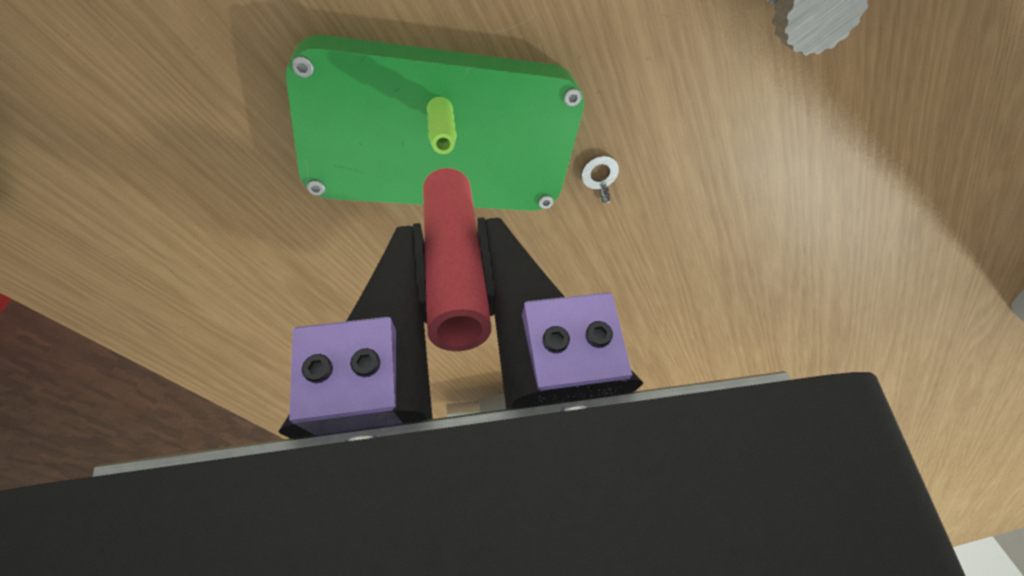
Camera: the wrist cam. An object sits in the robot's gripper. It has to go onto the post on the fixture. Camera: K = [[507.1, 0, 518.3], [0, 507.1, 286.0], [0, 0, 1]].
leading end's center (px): (446, 188)
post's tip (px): (443, 144)
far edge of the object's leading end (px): (448, 207)
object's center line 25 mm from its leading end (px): (452, 247)
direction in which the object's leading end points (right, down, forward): [-0.15, -0.69, 0.70]
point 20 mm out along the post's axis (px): (446, 180)
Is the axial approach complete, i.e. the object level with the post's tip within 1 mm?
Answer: no
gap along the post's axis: 24.0 mm
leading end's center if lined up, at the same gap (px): (447, 188)
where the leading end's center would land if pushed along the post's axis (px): (442, 143)
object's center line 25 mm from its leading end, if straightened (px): (452, 247)
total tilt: 0°
